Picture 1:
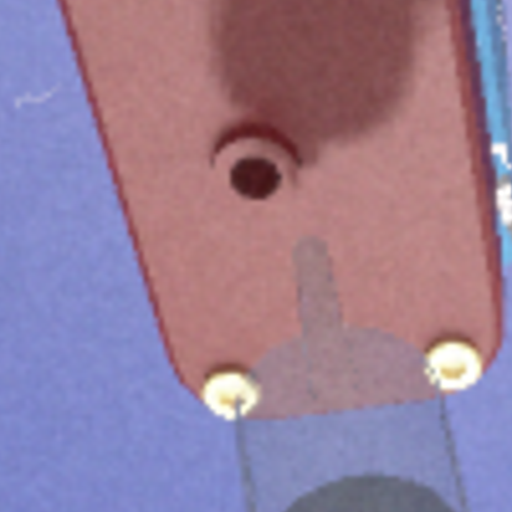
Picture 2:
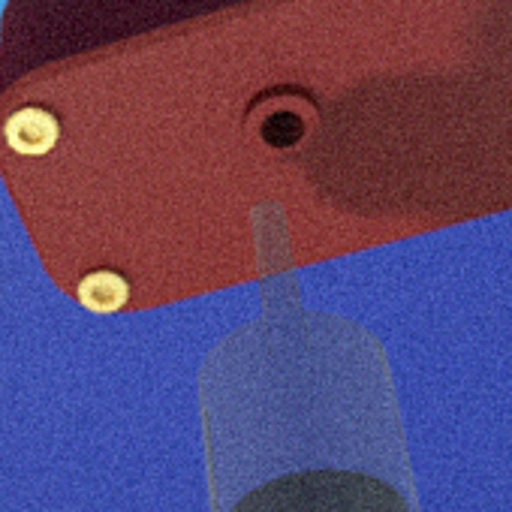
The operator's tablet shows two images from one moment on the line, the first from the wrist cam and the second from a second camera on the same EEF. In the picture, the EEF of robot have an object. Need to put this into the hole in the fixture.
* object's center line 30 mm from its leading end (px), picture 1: (351,483)
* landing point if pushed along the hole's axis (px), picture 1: (310,204)
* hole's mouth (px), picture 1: (255,177)
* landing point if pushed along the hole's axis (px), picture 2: (261,172)
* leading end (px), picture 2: (267,211)
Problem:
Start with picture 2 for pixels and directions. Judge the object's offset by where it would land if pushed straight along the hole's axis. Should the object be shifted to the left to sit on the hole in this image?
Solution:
No
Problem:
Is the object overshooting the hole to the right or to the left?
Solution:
left
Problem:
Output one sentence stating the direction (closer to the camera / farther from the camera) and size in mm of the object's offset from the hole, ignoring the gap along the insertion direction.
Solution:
The object is 4.7 mm farther from the camera.
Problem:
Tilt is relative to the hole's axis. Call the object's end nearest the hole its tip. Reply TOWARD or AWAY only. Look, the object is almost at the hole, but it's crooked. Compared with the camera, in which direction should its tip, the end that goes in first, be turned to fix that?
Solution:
AWAY
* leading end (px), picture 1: (309,250)
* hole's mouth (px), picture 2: (282,129)
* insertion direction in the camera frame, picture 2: [0.00, -0.62, 0.78]
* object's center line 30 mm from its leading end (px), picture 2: (304,452)
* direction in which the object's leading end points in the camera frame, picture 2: [-0.03, -0.71, 0.70]
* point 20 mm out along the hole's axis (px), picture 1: (245,322)
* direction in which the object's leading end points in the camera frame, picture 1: [-0.14, -0.75, 0.64]
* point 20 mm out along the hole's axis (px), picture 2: (303,250)
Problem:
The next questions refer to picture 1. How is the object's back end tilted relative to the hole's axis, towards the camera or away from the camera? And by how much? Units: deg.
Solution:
towards, 1°
